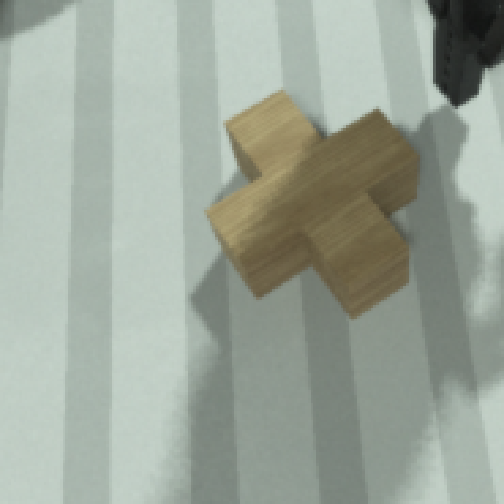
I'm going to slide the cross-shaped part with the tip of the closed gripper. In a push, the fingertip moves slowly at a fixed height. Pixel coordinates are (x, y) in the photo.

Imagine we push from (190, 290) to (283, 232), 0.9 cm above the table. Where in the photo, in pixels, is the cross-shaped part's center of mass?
(317, 204)

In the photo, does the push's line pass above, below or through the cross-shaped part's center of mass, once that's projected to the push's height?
Through it

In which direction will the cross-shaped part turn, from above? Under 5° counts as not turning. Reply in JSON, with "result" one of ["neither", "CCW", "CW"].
{"result": "neither"}
